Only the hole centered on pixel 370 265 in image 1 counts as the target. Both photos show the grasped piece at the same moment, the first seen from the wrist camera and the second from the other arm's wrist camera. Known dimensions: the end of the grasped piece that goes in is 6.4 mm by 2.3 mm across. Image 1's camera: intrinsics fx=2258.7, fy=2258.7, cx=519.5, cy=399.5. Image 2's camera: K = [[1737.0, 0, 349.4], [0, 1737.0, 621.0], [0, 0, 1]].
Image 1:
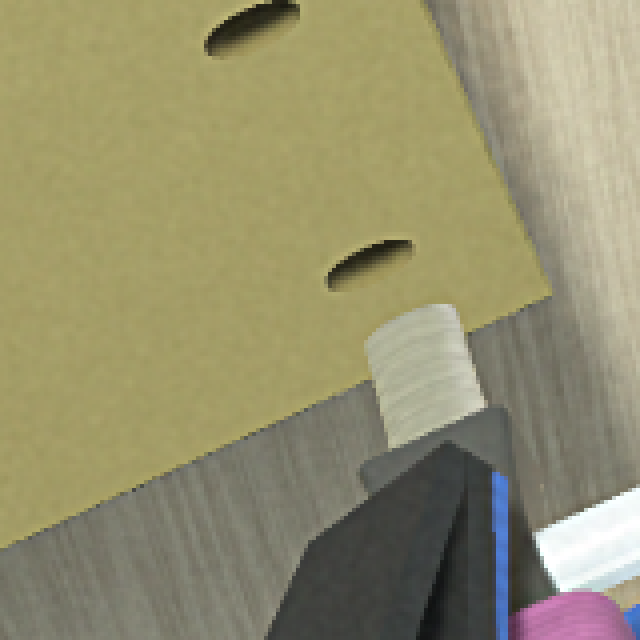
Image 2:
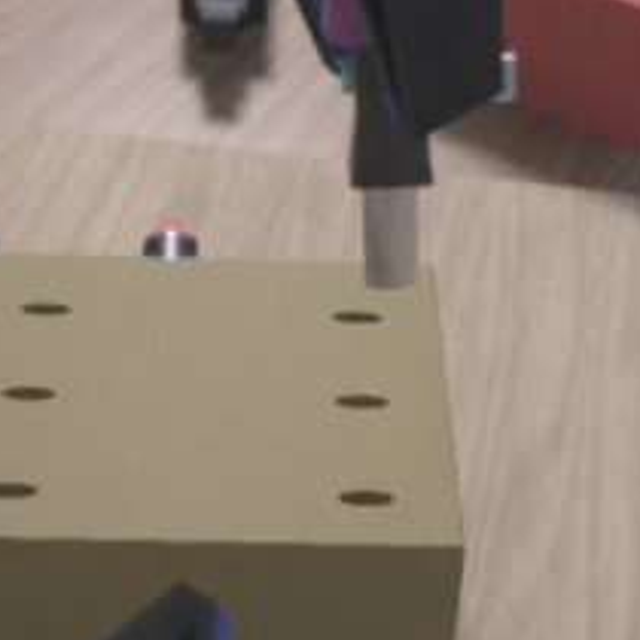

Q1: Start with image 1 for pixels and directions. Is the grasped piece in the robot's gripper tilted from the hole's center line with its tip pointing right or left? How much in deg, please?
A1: Right, 3°
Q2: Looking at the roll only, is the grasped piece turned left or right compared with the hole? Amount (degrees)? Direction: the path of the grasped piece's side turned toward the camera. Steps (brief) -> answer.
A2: Across its tip, its midline runs from (366, 346) to (453, 306)
Matched to the hole, that would run from (365, 345) to (454, 307)
So it's rolled about 2° left
So: Left, 2°
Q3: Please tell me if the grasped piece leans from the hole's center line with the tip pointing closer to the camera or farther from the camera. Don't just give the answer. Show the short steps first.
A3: Tip at (409, 326)
10 mm back along its center line: (435, 420)
If it were straight, that would be at (440, 407)
The difference has a component of 11.4 px farther from the camera
At about 13.8 px/mm, that's 11.4 / 13.8 = 0.8 mm
Its tail end leans asin(0.8 / 10) = 5° that way, so its tip points closer to the camera
So: Closer
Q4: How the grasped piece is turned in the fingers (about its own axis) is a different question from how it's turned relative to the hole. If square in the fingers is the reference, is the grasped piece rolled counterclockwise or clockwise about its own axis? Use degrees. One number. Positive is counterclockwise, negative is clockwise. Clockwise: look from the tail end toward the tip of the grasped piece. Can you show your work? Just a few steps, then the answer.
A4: Across its tip, its midline runs from (366, 346) to (453, 306)
Square in the fingers, that would run from (378, 359) to (441, 293)
So it's rolled about 25° clockwise
So: -25
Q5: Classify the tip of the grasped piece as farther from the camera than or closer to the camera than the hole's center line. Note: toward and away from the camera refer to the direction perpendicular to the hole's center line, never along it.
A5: Closer
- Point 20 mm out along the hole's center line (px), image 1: (420, 401)
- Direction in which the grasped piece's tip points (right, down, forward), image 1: [-0.20, -0.59, 0.78]
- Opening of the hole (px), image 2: (366, 498)
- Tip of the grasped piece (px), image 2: (390, 284)
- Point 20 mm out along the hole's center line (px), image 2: (375, 363)
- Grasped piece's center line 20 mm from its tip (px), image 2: (390, 134)
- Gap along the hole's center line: 25.4 mm
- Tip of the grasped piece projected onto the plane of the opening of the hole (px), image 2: (378, 455)
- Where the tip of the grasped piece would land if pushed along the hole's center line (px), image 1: (344, 158)
